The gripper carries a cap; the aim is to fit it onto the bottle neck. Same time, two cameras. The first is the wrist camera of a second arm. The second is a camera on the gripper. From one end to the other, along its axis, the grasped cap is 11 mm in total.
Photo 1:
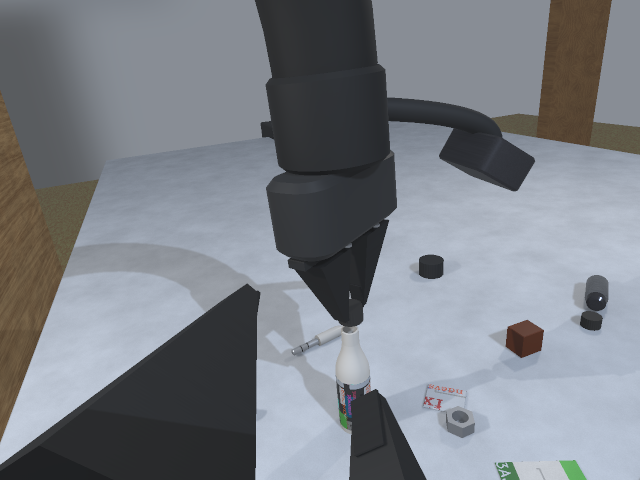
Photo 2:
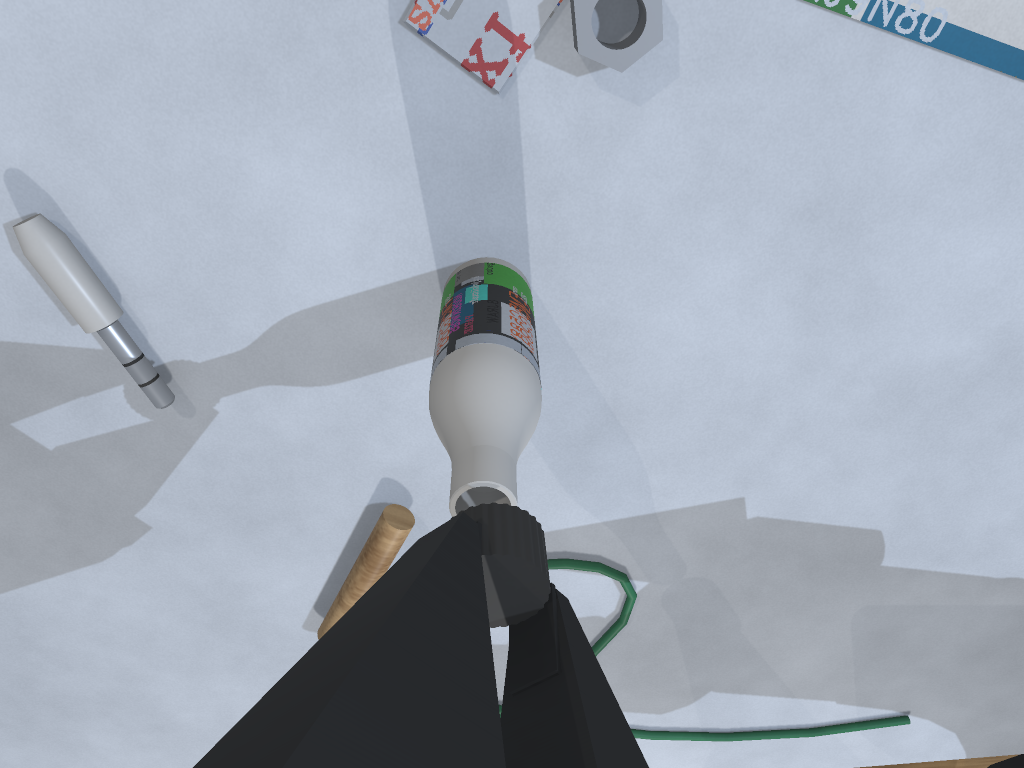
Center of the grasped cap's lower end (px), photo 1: (350, 319)
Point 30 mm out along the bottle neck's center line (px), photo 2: (480, 645)
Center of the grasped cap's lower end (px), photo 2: (492, 540)

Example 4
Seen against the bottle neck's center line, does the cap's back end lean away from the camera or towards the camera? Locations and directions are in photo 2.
Away

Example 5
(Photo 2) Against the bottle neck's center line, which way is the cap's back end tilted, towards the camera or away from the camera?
Away
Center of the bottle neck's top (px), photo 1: (349, 329)
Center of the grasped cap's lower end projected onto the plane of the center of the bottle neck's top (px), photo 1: (351, 330)
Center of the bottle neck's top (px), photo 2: (483, 508)
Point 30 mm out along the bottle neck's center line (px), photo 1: (347, 292)
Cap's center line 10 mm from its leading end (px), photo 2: (494, 586)
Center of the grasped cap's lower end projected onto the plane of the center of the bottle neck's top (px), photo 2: (492, 504)

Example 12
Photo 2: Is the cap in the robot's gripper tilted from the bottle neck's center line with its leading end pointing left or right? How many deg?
2° left

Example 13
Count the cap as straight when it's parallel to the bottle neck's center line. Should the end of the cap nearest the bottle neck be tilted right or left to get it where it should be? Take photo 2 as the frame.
right
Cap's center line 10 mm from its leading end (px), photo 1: (349, 307)
